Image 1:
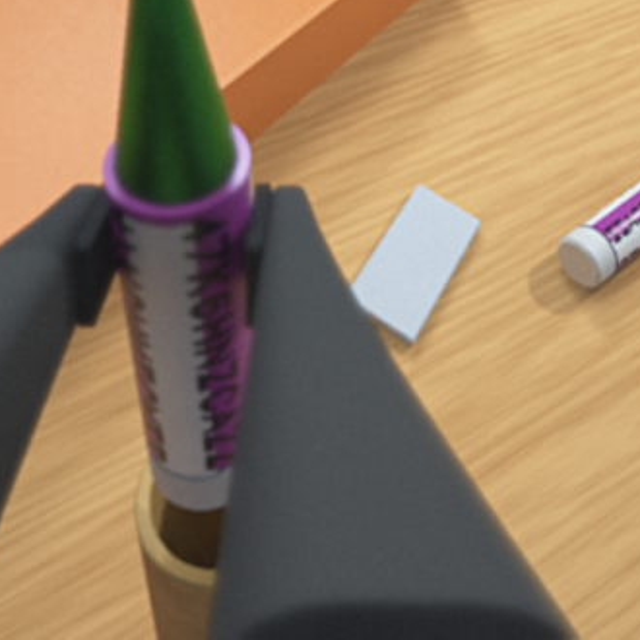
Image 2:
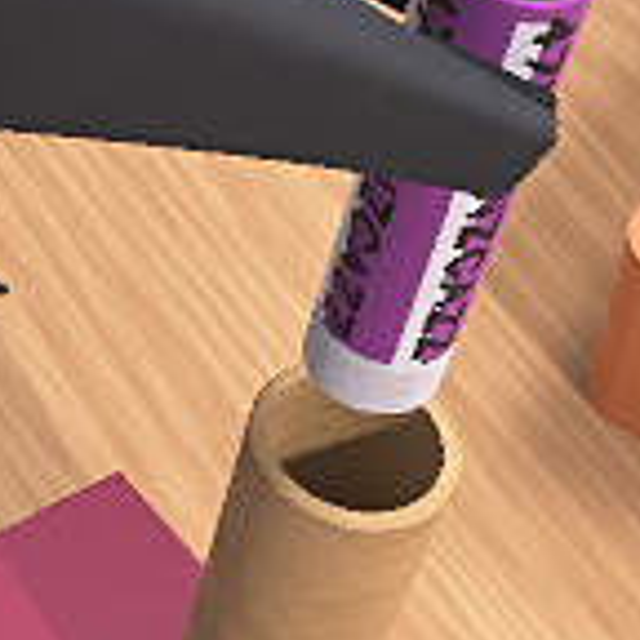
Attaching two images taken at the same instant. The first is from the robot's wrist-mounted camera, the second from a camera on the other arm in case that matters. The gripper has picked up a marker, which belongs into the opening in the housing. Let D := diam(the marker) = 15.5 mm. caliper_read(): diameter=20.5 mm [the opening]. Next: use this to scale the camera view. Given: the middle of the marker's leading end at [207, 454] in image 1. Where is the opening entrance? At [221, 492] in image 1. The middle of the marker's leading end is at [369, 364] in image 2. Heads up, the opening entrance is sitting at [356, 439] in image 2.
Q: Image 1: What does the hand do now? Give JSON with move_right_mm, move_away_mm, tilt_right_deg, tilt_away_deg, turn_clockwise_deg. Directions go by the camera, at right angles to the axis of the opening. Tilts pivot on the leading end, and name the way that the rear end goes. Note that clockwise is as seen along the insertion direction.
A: {"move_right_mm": 1.5, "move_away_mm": 0.8, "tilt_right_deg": 0, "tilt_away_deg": 0, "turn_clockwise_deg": 0}
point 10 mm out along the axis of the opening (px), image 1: [217, 452]
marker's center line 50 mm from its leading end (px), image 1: [180, 192]
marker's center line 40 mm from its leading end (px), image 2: [471, 80]
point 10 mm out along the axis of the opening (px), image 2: [377, 382]
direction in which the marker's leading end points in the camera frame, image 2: [-0.20, 0.55, 0.81]
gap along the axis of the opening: 11.3 mm
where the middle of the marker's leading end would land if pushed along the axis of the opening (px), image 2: [346, 430]
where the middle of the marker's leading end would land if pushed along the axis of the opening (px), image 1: [211, 499]
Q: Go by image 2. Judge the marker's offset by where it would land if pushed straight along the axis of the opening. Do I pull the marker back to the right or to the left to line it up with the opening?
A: right
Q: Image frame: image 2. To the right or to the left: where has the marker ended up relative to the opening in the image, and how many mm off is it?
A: To the left, 1.4 mm
